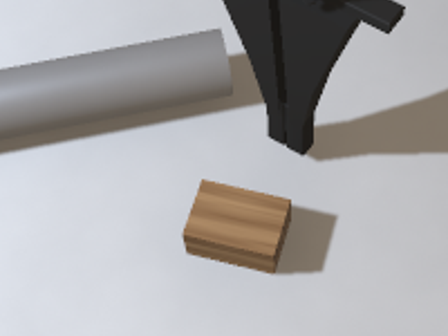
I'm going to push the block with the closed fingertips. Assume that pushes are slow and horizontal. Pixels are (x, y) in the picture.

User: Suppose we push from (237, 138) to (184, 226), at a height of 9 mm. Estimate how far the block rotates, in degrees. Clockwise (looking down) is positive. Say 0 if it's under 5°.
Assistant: -51
